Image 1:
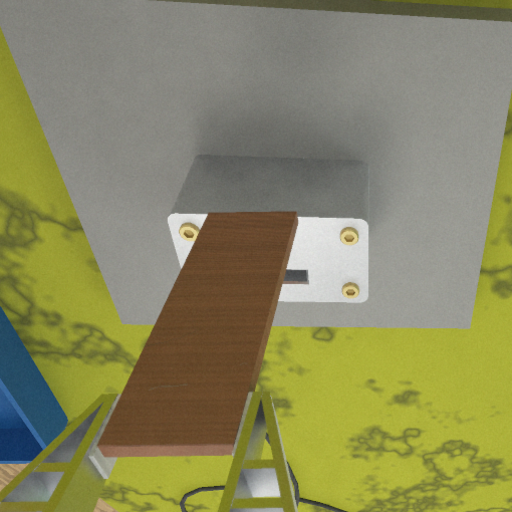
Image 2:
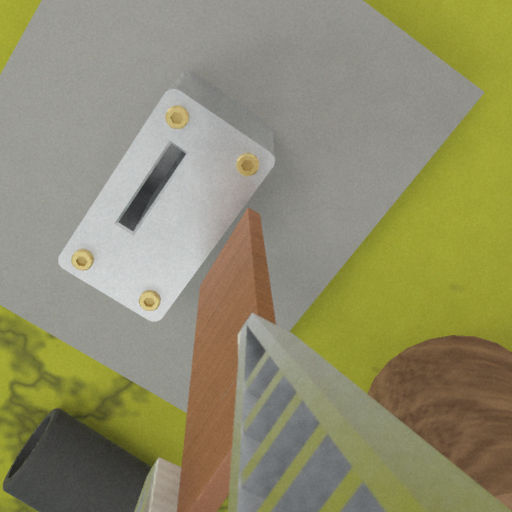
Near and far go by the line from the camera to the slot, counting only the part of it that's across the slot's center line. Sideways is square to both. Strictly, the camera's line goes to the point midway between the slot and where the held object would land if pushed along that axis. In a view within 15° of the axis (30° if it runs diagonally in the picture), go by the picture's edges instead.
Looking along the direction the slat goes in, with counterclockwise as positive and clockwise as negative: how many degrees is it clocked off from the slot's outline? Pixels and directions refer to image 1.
4°

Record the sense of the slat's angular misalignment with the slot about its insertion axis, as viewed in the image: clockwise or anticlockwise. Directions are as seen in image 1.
anticlockwise

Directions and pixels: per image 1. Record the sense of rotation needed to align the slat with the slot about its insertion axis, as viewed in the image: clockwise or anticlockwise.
clockwise

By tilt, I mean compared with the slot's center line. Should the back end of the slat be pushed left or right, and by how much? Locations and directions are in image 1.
Right, 3°

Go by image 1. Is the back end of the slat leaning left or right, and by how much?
Left, 3°

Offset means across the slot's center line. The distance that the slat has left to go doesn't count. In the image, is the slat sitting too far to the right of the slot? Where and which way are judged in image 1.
No

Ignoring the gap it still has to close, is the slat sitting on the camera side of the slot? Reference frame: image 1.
Yes
